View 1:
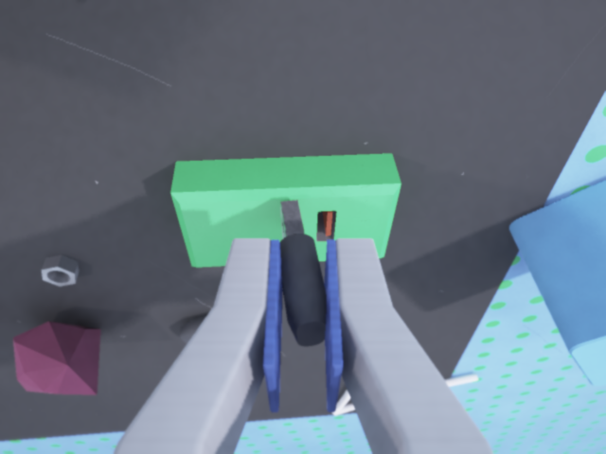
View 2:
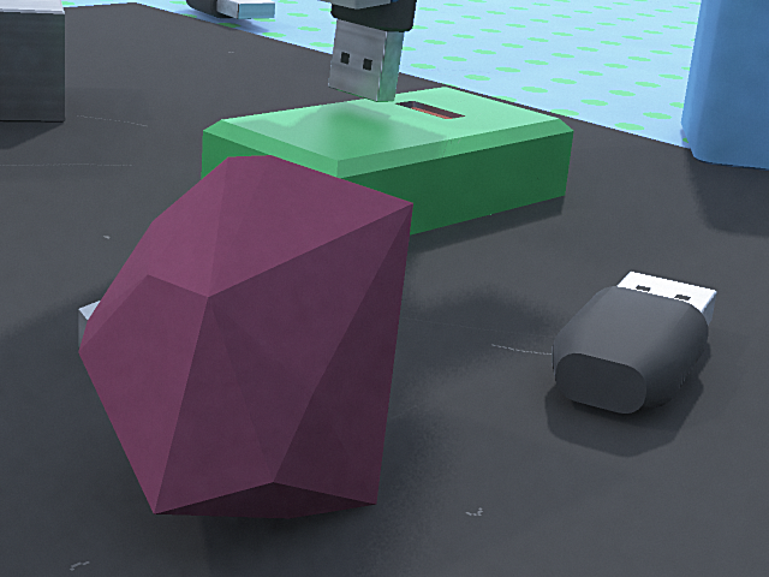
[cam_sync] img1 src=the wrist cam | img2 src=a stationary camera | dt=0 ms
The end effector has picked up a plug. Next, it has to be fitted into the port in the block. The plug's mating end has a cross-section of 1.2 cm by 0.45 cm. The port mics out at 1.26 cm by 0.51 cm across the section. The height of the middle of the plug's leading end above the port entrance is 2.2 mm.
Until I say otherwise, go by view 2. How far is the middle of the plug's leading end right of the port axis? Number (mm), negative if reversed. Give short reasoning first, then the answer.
Tip at (360, 94), port at (429, 109)
Gap along the axis ≈ 2.2 mm
Pushed straight in, it lands at (359, 106)
Its miss has a component of 70.0 px left
Scale that way ≈ 5.81 px/mm
Offset = 70.0 / 5.81 = 12.0 mm
Answer: -12.0
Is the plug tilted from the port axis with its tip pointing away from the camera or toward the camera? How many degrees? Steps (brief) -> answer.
If it were straight, the plug would be seen about 77° from end-on
It's seen about 81° from end-on
Its tail end leans 81 - 77 = 4° away from the camera, so its tip points toward the camera
Answer: toward, 4 degrees
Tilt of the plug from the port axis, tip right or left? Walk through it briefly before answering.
Tip at (360, 94)
10 mm back along its center line: (369, 35)
If it were straight, that would be at (365, 35)
The difference has a component of 3.7 px right
At about 5.95 px/mm, that's 3.7 / 5.95 = 0.6 mm
Its tail end leans asin(0.6 / 10) = 3° that way, so its tip points left
Answer: left
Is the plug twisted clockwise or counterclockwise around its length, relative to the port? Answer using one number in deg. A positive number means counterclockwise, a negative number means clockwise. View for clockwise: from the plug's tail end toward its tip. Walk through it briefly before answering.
Across its tip, its midline runs from (336, 87) to (386, 102)
Matched to the port, that would run from (336, 87) to (385, 102)
So it's rolled about 1° counterclockwise
Answer: 1
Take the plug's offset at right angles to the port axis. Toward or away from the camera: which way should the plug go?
Away from the camera
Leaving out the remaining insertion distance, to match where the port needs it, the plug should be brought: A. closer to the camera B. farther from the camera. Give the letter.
B
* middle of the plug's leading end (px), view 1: (289, 216)
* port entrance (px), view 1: (326, 226)
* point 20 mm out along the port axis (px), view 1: (334, 288)
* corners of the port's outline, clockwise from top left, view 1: (317, 211), (337, 210), (334, 241), (316, 241)
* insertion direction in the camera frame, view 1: [-0.07, -0.75, 0.66]
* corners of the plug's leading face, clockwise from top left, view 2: (326, 87), (345, 86), (395, 101), (377, 102)
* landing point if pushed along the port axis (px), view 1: (289, 210)
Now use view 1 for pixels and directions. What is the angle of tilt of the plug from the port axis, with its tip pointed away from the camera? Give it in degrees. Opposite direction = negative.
-1
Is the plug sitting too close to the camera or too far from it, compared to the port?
Too close
